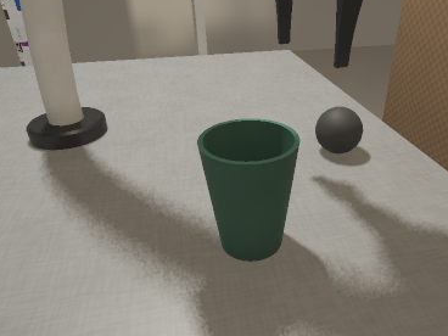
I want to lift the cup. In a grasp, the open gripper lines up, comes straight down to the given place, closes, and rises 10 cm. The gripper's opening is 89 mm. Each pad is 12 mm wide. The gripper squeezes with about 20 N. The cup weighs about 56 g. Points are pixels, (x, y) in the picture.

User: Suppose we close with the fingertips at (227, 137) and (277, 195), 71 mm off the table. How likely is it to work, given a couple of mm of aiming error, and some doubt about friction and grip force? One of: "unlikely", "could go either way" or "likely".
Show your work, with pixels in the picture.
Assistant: Way in: clear.
The fingers overlap it by 19 mm from their tips.
Width at the pads: 68 mm
Once gripped, the pads press on it head-on.
Weight: about 56 g
Center of mass: (250, 195), 3 mm horizontally from the middle of where it's gripped
The pads can hold that.
Answer: likely
